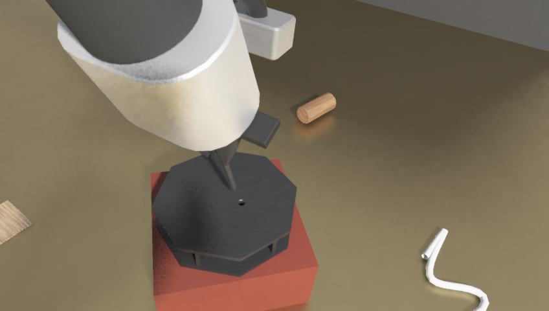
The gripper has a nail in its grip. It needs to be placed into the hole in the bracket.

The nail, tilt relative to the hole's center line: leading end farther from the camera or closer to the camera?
closer
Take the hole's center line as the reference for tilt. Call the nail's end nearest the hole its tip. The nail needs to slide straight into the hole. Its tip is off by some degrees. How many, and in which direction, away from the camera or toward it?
13 degrees, toward the camera.
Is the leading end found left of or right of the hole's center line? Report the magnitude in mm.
left, 5.0 mm
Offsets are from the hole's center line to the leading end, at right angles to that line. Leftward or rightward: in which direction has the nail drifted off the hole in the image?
Leftward
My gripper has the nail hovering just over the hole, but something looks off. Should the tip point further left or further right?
Further left.
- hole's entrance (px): [241, 202]
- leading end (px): [235, 192]
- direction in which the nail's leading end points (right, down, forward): [0.22, 0.84, 0.50]
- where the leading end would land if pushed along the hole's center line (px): [235, 201]
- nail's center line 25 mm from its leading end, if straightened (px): [235, 170]
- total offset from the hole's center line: 5.2 mm
